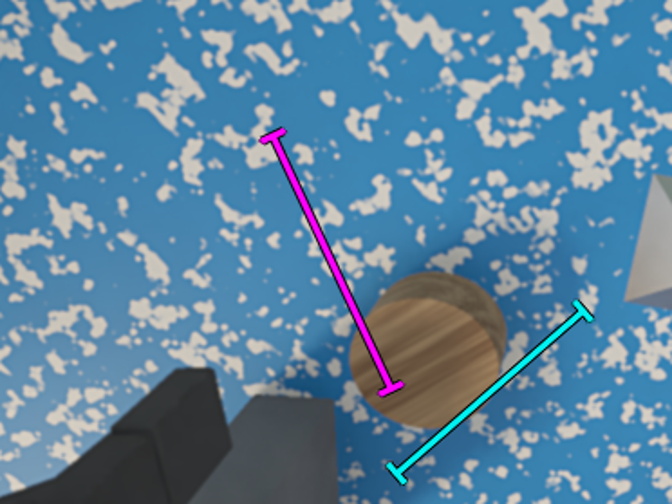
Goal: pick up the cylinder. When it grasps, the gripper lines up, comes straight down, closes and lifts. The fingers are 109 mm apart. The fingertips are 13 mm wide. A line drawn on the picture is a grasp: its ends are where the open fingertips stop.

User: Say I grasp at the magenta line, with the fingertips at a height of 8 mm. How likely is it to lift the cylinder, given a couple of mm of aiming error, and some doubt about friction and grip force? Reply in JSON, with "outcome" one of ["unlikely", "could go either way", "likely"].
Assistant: {"outcome": "unlikely"}
